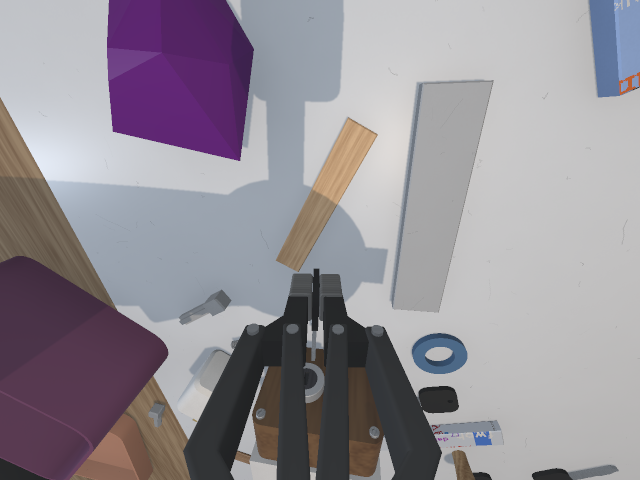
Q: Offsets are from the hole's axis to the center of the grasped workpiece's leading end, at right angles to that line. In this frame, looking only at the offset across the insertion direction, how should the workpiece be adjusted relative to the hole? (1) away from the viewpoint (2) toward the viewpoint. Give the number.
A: 2

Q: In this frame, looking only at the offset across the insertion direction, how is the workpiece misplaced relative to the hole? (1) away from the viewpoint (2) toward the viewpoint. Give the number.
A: 1

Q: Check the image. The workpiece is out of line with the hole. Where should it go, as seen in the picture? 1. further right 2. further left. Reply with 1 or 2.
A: 2

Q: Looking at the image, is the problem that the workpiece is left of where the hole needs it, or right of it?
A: It's right of it.

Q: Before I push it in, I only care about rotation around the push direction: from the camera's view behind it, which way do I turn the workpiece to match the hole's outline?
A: Clockwise

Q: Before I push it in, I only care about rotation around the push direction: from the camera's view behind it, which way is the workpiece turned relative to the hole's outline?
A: Counterclockwise
